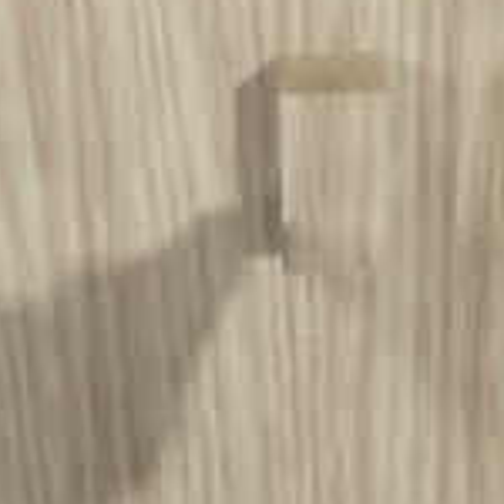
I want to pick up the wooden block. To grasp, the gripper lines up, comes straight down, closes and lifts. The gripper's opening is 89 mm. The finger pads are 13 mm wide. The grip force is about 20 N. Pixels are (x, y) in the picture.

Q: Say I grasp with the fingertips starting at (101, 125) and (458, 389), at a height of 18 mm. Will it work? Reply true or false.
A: false
